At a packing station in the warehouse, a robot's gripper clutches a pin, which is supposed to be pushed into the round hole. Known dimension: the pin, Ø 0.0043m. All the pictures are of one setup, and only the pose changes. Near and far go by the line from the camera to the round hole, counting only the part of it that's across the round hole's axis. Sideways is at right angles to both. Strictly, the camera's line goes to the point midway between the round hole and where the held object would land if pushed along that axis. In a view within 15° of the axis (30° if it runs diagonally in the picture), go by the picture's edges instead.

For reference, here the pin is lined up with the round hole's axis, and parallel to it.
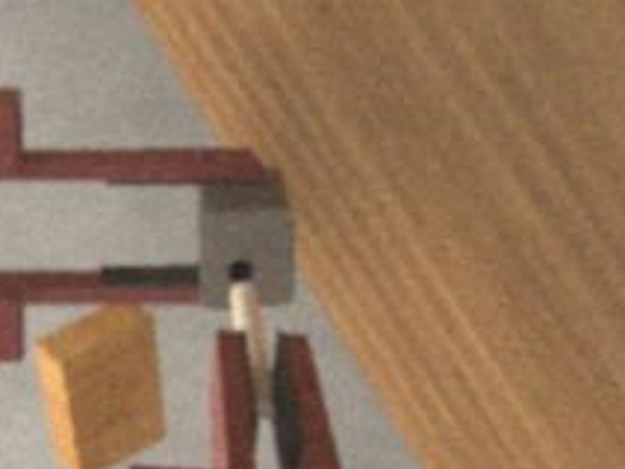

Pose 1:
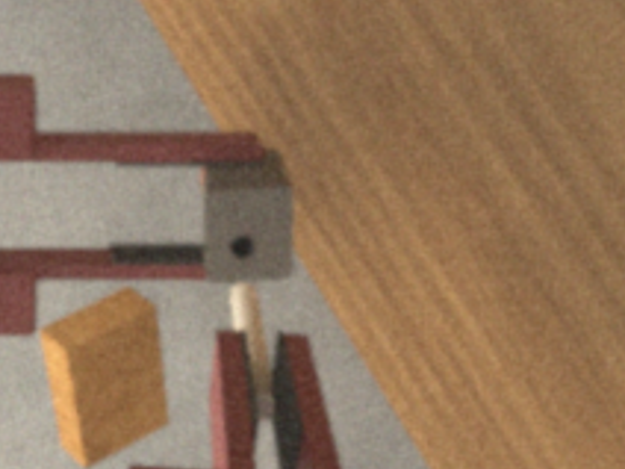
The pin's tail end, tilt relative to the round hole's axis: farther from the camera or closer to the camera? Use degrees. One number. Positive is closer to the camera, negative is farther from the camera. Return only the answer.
0
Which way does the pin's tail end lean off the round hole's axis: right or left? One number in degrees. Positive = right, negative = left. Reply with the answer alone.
0
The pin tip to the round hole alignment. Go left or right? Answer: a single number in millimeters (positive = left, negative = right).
-1.0
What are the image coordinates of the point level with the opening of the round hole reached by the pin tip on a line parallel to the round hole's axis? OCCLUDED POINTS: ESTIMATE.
[237, 247]

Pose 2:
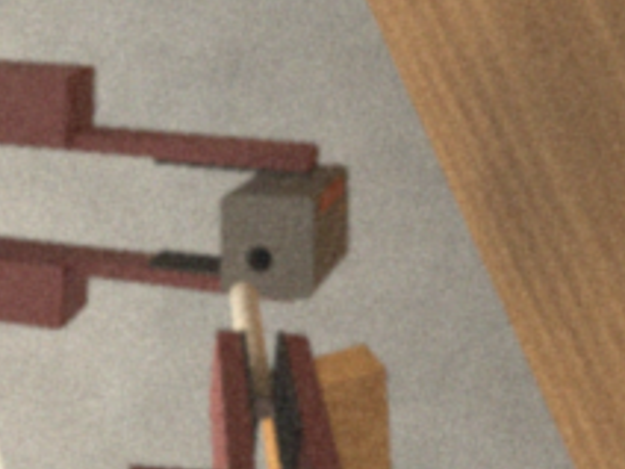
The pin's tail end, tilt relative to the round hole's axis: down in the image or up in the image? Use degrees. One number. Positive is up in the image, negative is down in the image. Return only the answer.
-3
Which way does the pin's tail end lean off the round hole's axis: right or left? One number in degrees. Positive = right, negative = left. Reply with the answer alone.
20
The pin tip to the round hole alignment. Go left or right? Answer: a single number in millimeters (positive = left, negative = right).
-0.3
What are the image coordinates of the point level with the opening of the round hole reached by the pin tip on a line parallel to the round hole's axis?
[256, 281]

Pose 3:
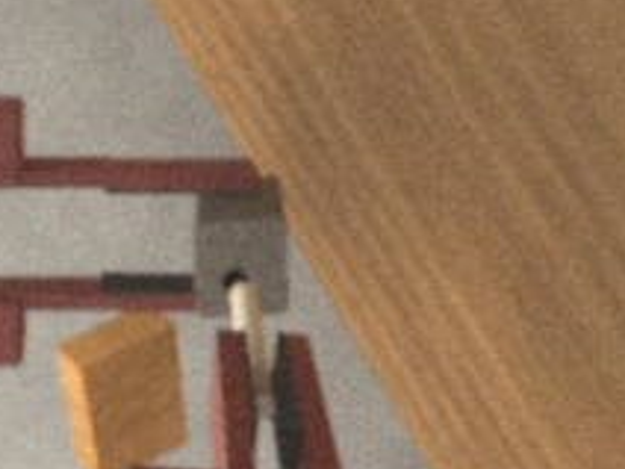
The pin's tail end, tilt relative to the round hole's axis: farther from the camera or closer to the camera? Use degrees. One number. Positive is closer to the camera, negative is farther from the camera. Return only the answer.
0
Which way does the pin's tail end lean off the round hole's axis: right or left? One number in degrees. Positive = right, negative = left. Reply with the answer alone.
2
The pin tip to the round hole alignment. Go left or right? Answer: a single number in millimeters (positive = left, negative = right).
1.5
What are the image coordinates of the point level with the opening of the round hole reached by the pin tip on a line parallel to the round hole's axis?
[243, 270]

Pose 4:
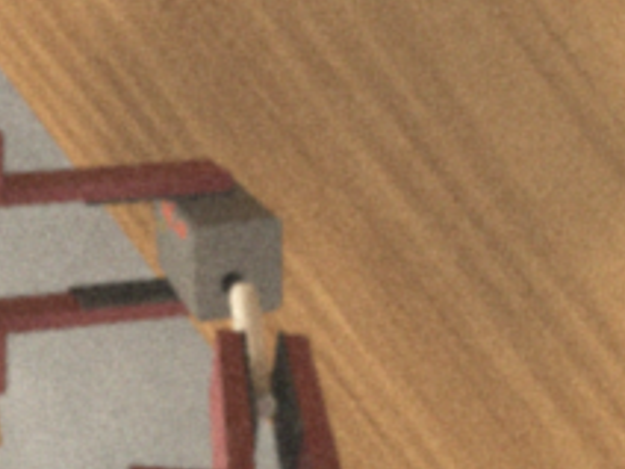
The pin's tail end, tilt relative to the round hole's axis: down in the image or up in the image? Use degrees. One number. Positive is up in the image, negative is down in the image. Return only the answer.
0
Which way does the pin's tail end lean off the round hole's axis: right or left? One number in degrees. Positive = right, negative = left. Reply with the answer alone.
-15
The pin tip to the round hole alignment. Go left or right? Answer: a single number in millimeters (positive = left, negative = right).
-1.6
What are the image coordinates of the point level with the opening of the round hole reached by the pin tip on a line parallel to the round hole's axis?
[225, 271]

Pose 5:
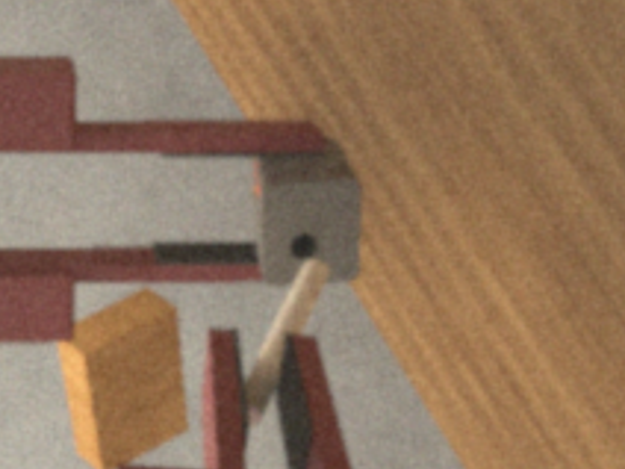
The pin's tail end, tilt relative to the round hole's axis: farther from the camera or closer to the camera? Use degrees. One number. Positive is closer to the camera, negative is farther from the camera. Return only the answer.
-3
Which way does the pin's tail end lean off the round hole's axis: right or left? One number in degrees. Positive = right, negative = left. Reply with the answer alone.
-20
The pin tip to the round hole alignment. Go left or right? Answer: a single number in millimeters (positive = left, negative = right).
0.7
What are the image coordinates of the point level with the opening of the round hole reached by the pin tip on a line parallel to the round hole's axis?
[310, 253]

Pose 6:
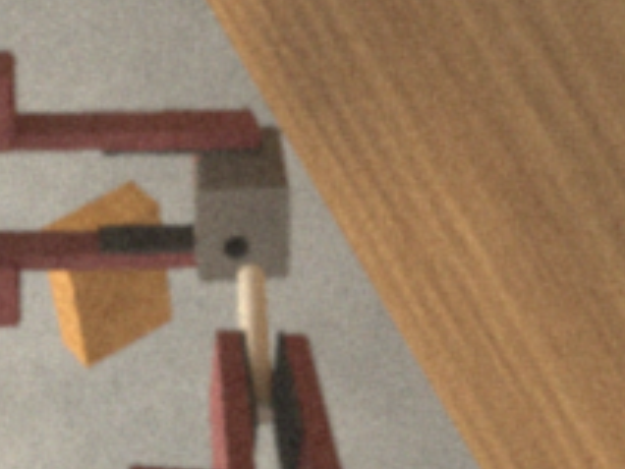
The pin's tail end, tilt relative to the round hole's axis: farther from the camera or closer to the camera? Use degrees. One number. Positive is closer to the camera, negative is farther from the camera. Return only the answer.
3
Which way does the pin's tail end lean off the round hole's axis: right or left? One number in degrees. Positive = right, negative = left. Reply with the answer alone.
-1
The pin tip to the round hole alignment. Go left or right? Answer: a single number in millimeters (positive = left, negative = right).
2.2
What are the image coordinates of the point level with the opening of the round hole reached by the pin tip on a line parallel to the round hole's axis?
[248, 243]

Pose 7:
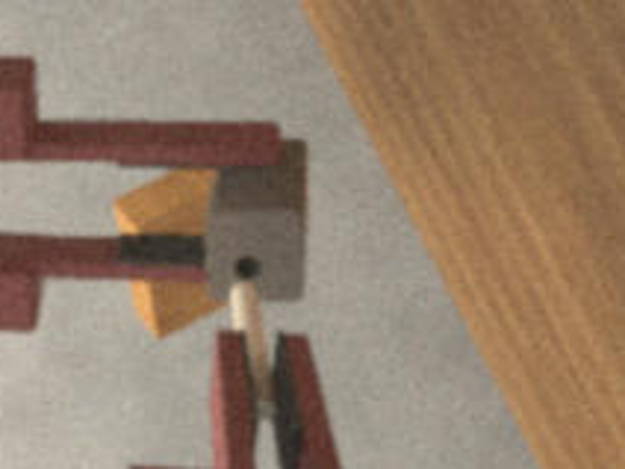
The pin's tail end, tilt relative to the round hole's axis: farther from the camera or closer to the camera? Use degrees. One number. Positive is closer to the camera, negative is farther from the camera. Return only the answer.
12
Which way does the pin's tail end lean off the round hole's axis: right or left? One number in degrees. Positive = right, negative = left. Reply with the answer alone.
6
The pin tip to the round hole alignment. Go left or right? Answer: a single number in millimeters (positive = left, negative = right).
-0.1
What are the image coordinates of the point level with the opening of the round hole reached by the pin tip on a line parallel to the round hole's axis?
[246, 273]
